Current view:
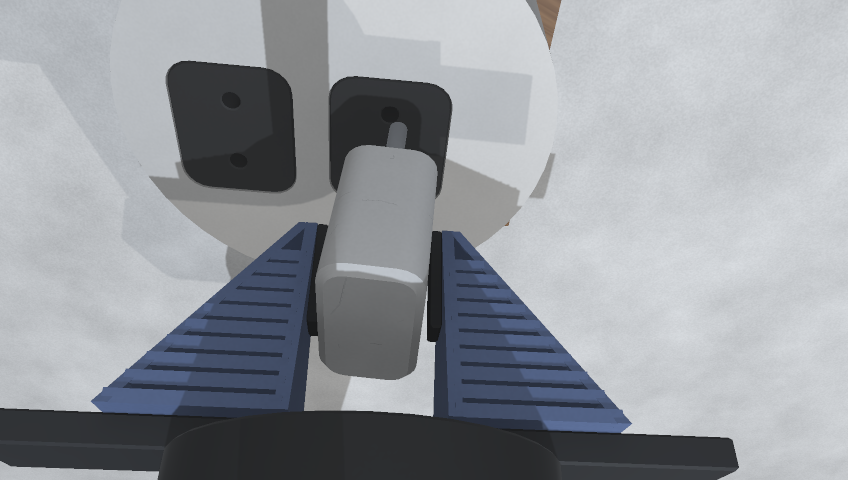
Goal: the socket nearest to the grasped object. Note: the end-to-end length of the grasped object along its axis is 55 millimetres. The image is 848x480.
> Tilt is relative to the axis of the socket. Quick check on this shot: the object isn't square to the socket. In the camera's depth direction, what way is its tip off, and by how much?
Toward the camera, 4°

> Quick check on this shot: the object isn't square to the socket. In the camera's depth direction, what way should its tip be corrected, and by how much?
Away from the camera, 4°

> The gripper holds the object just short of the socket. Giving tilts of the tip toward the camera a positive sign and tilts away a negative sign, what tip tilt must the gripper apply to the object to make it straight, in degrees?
-4°

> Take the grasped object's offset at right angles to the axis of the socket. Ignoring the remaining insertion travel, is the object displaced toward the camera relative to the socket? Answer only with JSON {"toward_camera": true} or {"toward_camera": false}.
{"toward_camera": true}

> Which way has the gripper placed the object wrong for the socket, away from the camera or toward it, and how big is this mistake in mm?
Toward the camera, 2.7 mm.

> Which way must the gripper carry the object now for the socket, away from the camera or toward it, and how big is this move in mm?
Away from the camera, 2.7 mm.

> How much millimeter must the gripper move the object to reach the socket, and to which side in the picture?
2.6 mm to the left

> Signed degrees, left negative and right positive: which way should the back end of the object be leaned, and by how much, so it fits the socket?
+2°
